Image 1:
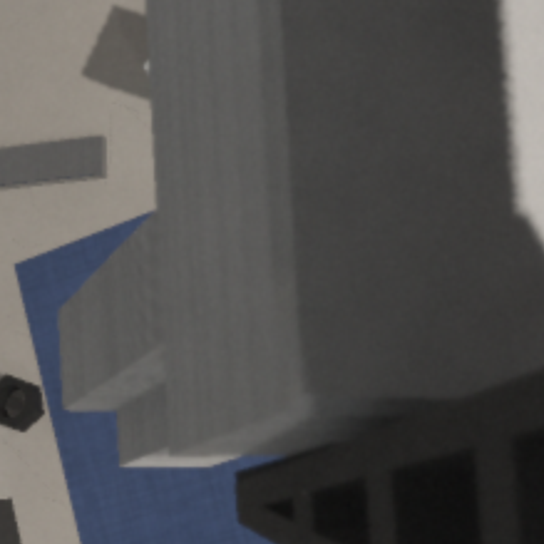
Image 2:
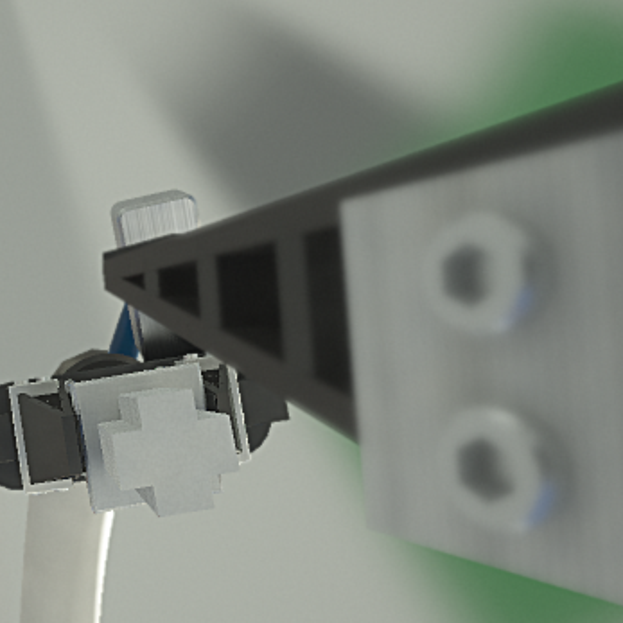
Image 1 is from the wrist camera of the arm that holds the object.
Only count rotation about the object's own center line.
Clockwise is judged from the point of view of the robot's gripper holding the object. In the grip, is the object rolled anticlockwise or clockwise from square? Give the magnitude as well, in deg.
1.2° clockwise
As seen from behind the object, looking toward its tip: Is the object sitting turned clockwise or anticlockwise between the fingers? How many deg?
1.2° clockwise
